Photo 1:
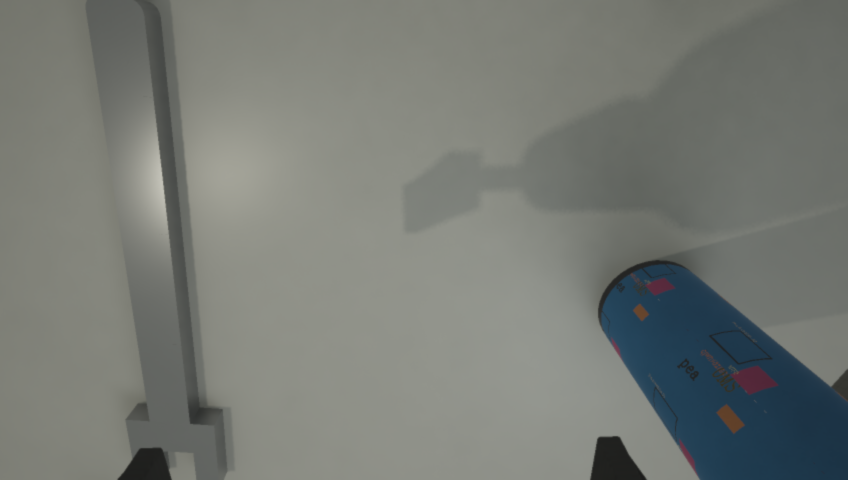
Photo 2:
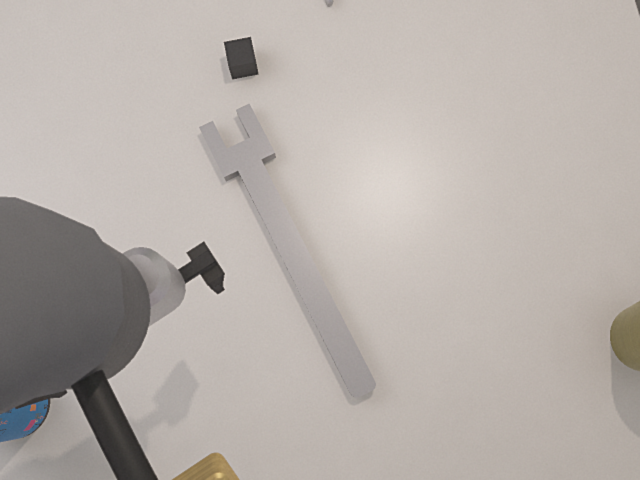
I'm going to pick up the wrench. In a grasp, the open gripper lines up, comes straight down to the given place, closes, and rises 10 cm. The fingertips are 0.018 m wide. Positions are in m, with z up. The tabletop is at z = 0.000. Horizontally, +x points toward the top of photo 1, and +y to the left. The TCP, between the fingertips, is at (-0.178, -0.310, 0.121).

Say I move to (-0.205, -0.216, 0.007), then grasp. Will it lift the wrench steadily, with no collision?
Yes

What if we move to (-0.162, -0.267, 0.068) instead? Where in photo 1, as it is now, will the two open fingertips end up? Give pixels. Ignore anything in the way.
(108, 312) and (419, 305)

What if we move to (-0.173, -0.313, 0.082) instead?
(236, 361) and (560, 354)
